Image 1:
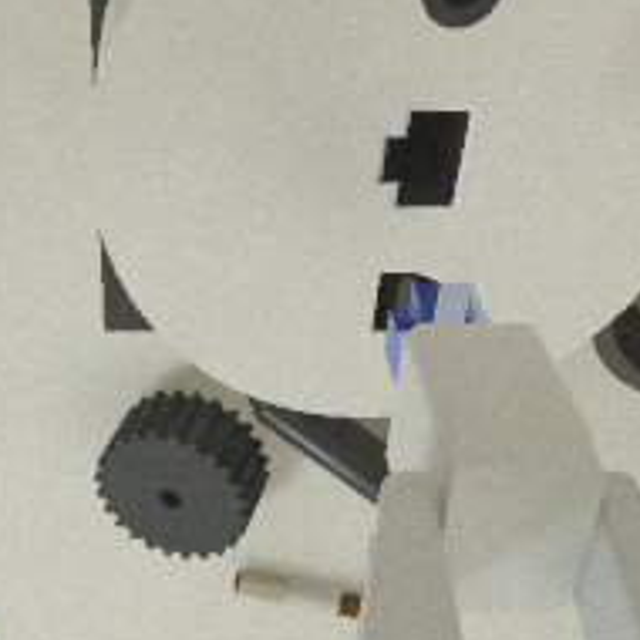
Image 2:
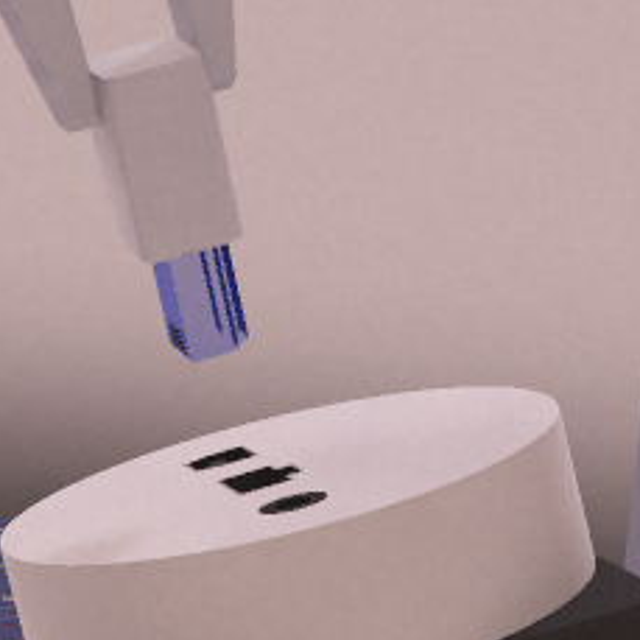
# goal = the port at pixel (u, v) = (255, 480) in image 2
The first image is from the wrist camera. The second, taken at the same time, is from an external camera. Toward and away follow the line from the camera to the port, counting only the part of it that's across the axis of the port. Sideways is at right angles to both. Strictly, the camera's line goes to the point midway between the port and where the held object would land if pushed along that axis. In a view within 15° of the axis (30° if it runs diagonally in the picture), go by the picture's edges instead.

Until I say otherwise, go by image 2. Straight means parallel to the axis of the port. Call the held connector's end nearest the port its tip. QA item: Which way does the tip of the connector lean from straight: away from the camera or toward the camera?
The tip leans 6.3° away from the camera.

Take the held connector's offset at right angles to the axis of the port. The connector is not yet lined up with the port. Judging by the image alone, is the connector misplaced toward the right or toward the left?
Toward the left

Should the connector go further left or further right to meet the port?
right

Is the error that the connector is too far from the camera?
Yes
